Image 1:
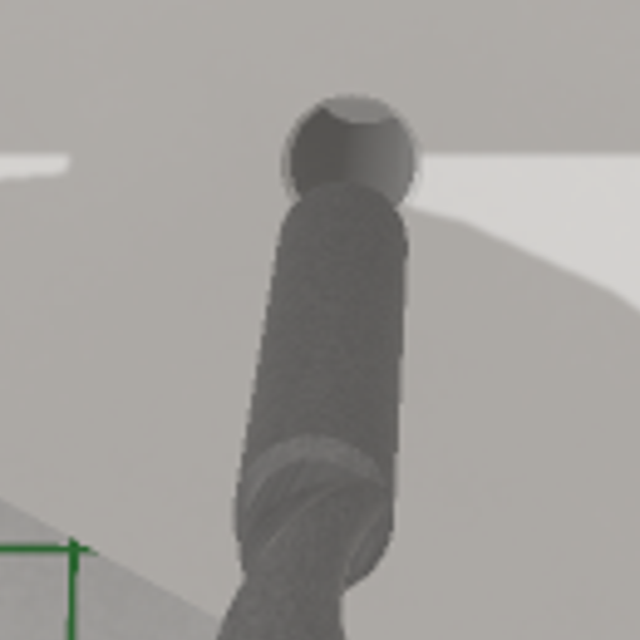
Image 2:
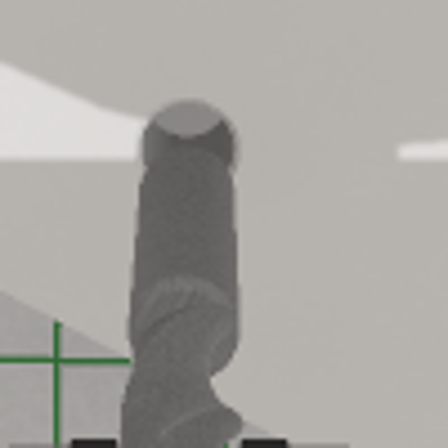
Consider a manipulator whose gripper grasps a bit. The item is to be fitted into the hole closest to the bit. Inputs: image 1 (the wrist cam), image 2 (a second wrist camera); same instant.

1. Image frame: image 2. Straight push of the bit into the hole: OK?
Yes. It's lined up and straight, so push it straight in.
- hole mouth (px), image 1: (352, 165)
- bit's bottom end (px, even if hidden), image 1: (343, 241)
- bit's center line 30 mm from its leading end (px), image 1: (312, 530)
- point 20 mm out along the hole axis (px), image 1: (332, 319)
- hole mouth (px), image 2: (187, 149)
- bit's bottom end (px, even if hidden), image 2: (187, 189)
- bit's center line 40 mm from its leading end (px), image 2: (182, 400)
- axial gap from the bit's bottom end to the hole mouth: 10.4 mm
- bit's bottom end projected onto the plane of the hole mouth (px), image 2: (186, 149)
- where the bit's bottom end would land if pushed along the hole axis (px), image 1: (352, 166)
